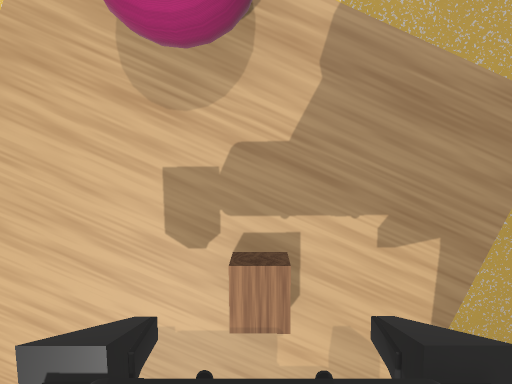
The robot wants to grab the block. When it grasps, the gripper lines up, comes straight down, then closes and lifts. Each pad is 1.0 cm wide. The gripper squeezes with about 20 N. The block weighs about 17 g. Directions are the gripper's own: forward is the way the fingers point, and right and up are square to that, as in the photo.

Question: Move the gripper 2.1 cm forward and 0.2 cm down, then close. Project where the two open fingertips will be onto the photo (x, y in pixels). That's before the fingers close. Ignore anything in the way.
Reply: [170, 310] and [356, 309]

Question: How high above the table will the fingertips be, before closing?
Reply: 3.3 cm

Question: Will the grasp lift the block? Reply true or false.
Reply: false

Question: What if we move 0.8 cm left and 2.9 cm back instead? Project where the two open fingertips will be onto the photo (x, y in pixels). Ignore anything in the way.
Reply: [110, 369] and [373, 369]

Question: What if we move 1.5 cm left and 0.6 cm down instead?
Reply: [123, 340] and [334, 340]
